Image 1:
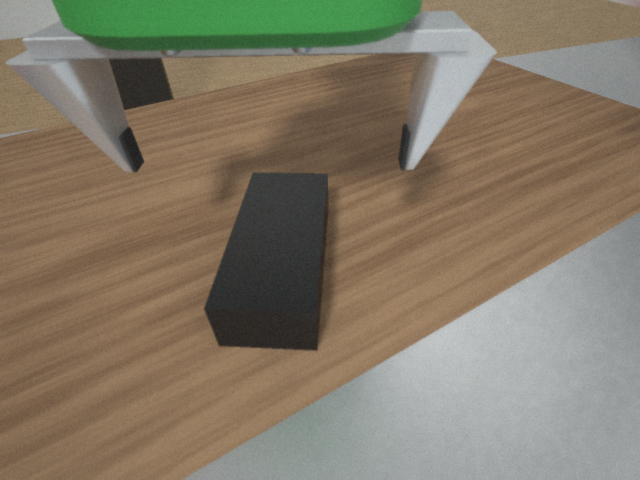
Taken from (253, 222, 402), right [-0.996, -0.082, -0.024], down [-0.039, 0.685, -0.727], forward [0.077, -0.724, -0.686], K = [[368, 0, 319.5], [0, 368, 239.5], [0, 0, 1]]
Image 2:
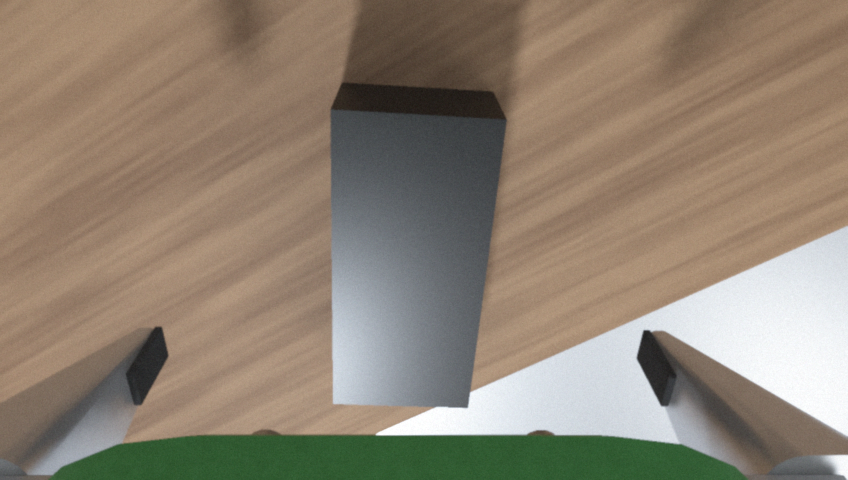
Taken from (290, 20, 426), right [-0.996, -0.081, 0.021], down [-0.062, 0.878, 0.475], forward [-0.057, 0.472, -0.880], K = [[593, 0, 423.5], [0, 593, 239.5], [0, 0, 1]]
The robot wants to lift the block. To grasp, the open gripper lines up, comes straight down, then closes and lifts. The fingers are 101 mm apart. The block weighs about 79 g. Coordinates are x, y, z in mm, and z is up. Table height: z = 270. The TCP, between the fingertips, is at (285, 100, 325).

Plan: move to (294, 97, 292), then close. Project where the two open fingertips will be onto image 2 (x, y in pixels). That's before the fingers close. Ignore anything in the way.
(175, 251) and (565, 255)

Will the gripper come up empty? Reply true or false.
false

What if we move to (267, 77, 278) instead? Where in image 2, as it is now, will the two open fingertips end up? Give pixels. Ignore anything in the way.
(288, 163) and (666, 169)
